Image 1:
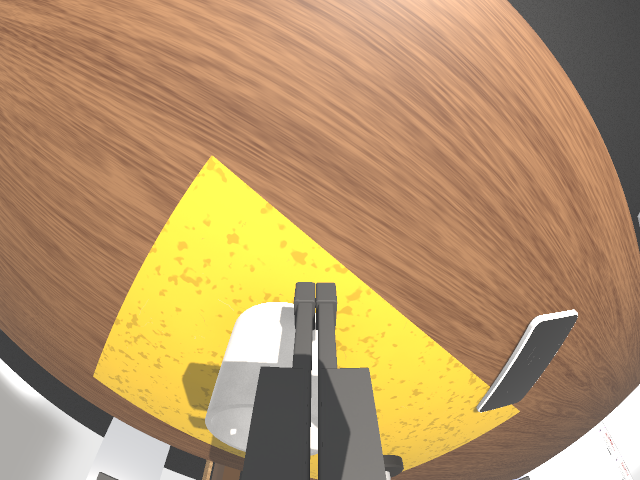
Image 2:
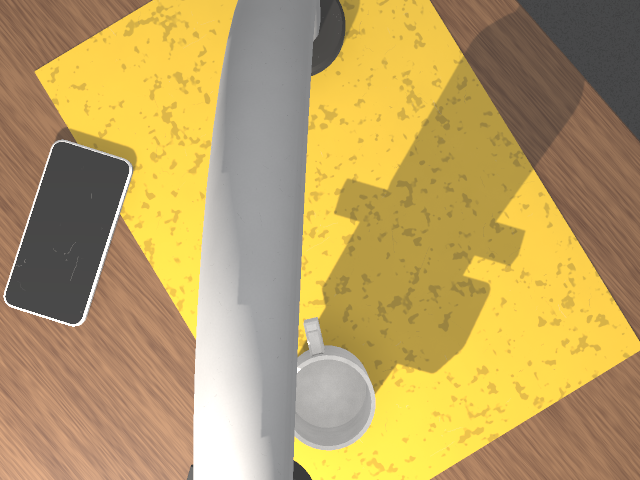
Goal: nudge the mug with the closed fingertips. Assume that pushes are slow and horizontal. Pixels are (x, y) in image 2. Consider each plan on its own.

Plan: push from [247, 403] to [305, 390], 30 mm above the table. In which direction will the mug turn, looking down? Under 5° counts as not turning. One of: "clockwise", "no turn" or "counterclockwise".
no turn

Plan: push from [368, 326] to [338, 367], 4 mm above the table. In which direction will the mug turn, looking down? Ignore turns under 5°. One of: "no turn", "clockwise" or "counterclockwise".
no turn

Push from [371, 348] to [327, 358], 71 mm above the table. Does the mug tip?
No

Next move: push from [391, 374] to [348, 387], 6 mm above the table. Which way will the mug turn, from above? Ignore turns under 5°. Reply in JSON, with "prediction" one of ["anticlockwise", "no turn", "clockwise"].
{"prediction": "clockwise"}

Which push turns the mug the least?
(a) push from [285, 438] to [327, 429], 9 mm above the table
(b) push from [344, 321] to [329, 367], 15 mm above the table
(b)

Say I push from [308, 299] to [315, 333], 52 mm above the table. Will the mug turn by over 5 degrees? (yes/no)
no
